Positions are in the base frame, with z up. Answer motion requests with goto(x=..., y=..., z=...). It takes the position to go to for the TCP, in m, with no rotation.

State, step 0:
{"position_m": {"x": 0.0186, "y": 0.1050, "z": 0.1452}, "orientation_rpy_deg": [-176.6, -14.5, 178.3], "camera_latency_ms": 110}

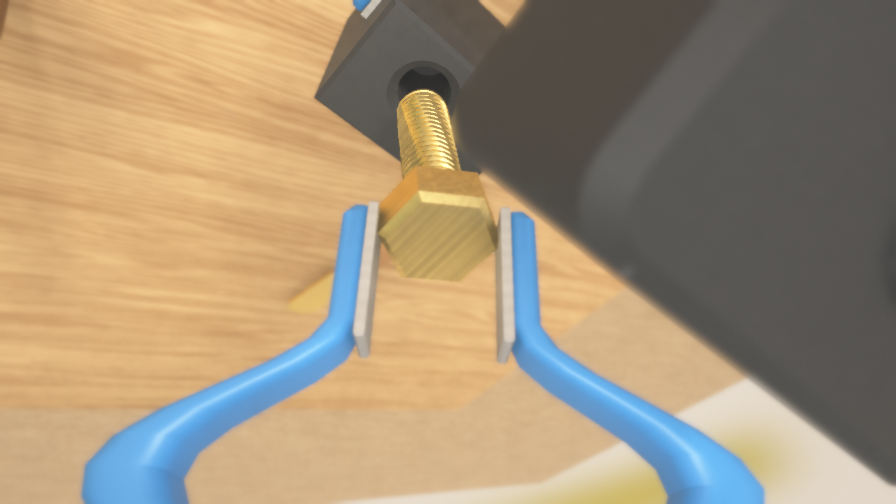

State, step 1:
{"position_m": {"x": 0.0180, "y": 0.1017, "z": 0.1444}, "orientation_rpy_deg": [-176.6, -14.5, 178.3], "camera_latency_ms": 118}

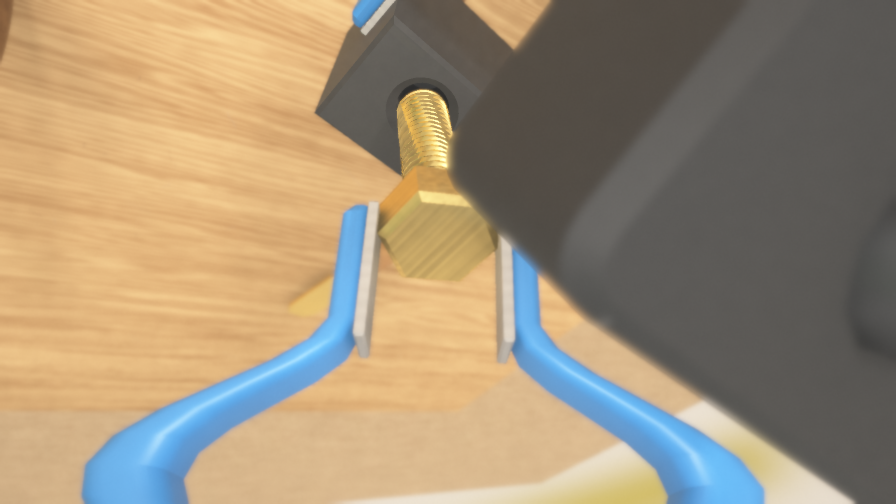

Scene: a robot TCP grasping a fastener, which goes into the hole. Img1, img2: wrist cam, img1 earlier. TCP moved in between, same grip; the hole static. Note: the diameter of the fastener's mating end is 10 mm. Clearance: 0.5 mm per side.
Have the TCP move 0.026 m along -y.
goto(x=0.0180, y=0.0757, z=0.1444)
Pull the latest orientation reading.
[-176.6, -14.5, 178.3]
